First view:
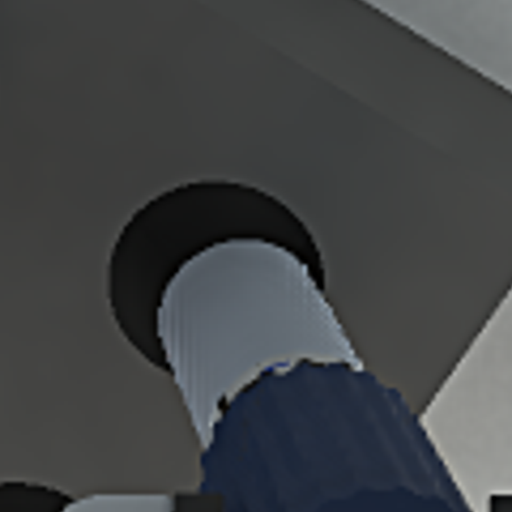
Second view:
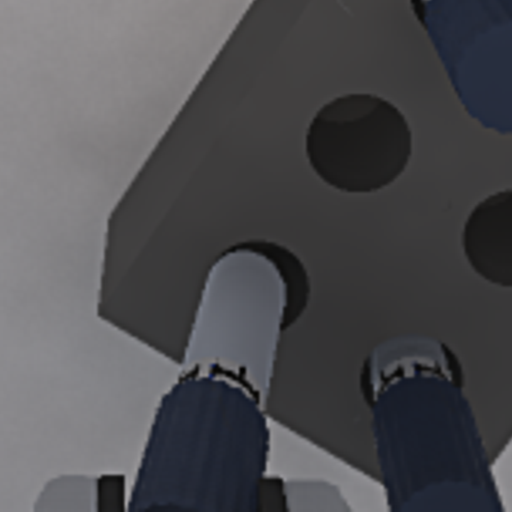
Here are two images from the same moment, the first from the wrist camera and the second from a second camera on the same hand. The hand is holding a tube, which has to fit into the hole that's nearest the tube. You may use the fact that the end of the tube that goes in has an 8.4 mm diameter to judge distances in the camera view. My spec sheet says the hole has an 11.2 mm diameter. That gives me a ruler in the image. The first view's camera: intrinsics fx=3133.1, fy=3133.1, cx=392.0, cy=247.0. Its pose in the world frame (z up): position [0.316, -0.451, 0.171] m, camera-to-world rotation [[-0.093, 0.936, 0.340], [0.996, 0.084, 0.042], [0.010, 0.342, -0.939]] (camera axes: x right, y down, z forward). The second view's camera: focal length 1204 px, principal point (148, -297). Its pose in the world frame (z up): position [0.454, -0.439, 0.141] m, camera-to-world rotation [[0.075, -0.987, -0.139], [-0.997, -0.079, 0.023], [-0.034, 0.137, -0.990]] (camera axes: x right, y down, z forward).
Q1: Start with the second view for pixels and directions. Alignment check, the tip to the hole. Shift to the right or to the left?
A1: right

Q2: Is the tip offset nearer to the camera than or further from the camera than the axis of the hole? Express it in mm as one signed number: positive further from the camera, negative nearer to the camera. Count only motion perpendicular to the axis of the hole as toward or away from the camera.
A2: -1.3

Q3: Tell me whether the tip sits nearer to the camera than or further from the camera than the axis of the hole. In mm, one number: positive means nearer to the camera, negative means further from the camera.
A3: 1.3

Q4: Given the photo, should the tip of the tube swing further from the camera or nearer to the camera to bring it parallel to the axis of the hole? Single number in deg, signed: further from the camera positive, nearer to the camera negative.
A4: 0

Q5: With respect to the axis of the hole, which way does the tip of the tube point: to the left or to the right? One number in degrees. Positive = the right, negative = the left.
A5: 11

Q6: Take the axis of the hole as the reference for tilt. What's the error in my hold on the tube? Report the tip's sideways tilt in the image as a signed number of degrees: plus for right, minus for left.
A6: 11°
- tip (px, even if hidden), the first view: (237, 311)
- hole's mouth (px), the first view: (216, 283)
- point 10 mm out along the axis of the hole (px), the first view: (207, 356)
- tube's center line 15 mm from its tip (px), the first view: (289, 418)
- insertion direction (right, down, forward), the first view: [-0.01, -0.34, 0.94]
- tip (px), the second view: (247, 283)
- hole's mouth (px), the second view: (257, 288)
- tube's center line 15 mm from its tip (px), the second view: (224, 380)
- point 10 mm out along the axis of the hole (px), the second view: (263, 350)
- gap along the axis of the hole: 0.9 mm
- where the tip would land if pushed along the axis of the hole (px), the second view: (247, 278)
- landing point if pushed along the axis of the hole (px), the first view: (238, 305)

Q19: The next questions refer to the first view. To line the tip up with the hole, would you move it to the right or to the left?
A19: left

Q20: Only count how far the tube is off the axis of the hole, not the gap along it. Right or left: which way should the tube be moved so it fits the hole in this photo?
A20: left
